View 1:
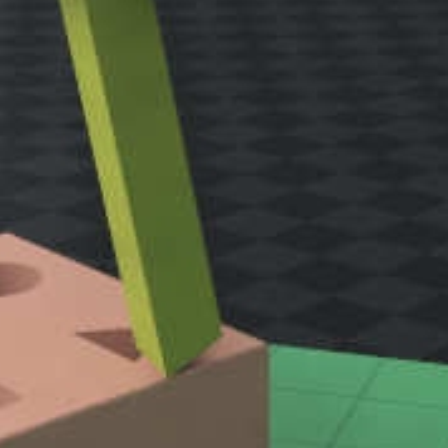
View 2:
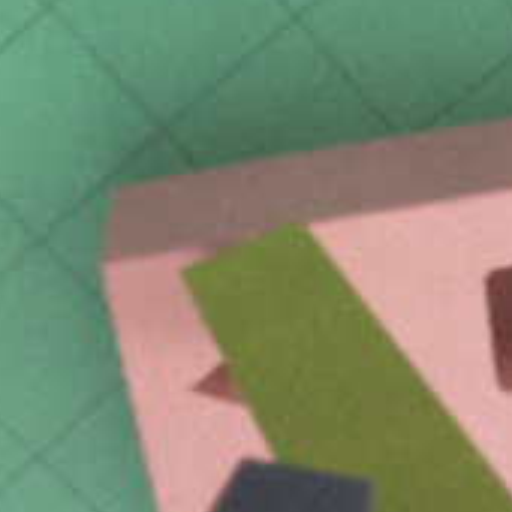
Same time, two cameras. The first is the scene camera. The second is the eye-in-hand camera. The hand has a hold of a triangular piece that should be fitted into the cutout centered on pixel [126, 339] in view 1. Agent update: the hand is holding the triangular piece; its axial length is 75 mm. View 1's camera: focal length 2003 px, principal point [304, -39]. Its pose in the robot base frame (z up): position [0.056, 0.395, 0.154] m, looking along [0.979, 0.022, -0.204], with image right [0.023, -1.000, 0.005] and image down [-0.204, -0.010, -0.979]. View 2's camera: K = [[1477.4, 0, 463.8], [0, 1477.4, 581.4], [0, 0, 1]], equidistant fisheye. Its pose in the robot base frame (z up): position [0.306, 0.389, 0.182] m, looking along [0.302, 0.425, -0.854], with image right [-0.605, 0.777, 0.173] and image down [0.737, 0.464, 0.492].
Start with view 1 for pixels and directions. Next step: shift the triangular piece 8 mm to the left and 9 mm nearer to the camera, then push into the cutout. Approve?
Not yet. That move goes the wrong way. Swing the triangular piece's rear end 10.8° to the right, pivoting on its tip. Turn it 19.7° anticlockwise, as seen from its rear end. Move the triangular piece 8 mm to the left and 9 mm further from the camera. Then slide it straight in.
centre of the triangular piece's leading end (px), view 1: [175, 355]
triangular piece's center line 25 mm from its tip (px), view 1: [143, 203]
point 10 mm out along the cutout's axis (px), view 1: [125, 279]
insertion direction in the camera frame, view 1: [-0.01, 0.98, 0.20]
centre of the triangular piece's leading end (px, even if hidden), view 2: [250, 274]
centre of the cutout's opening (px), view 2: [270, 374]
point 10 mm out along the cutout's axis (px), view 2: [275, 409]
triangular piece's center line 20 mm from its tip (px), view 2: [297, 350]
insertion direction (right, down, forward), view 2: [-0.17, -0.49, 0.85]
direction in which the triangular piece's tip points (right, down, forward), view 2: [-0.34, -0.53, 0.78]
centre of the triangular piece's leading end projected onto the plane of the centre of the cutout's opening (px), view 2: [250, 271]
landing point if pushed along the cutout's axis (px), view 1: [175, 361]

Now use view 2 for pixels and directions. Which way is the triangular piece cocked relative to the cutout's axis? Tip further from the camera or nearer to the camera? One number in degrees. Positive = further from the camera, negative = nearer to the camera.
-5.0
